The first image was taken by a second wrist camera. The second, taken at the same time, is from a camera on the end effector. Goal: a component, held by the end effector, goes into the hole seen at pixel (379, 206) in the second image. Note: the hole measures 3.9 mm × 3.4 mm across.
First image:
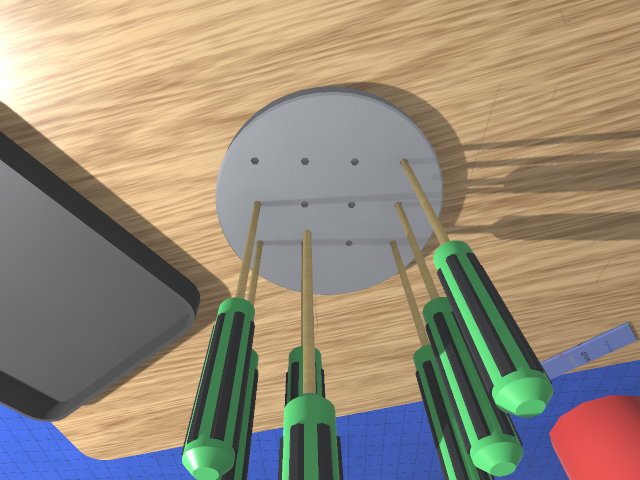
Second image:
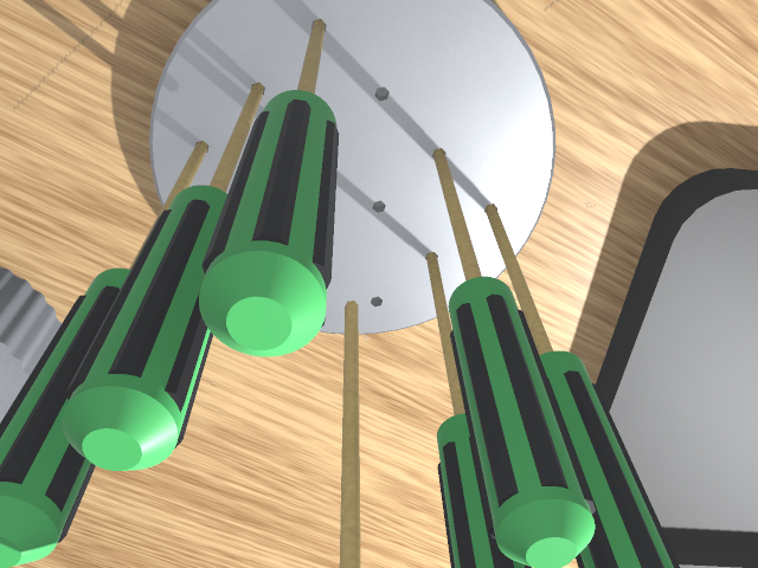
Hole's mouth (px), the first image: x=304, y=204
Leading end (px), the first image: x=307, y=232
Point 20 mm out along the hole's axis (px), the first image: x=304, y=225
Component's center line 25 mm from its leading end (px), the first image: x=307, y=271
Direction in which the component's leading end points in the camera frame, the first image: [-0.03, -0.53, 0.84]
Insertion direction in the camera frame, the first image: [-0.03, -0.53, 0.84]
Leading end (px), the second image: x=351, y=305
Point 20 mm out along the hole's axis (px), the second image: x=381, y=239
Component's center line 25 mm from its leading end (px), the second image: x=351, y=370
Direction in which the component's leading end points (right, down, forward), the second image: [-0.03, -0.53, 0.84]
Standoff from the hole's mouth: 42 mm
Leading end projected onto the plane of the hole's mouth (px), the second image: x=352, y=226
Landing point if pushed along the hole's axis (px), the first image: x=306, y=185
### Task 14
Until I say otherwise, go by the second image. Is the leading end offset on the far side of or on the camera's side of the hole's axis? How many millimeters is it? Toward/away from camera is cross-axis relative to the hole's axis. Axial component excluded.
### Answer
6 mm to the far side
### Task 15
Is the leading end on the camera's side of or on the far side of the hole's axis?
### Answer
Far side
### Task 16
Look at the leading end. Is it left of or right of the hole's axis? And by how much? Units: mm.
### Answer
8 mm left
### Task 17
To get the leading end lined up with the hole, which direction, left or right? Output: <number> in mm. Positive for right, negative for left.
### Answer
8
